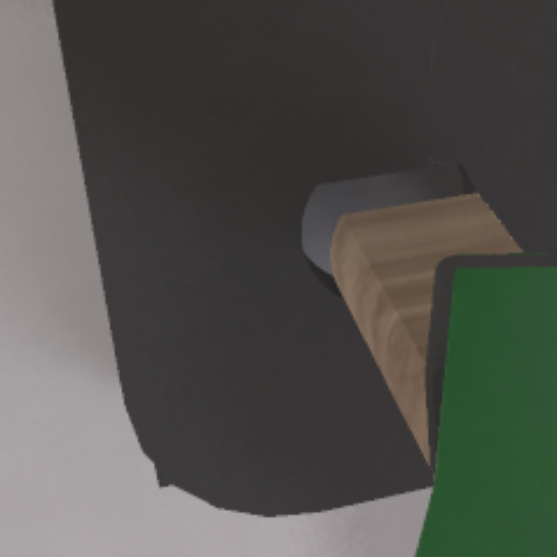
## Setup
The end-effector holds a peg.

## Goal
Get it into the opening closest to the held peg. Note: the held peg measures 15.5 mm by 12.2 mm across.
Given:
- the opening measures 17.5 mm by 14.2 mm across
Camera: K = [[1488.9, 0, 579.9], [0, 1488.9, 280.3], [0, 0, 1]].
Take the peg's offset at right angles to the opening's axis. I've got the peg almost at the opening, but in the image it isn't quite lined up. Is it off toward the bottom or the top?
top
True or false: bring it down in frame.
True
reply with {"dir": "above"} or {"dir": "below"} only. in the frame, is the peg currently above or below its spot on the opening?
{"dir": "above"}
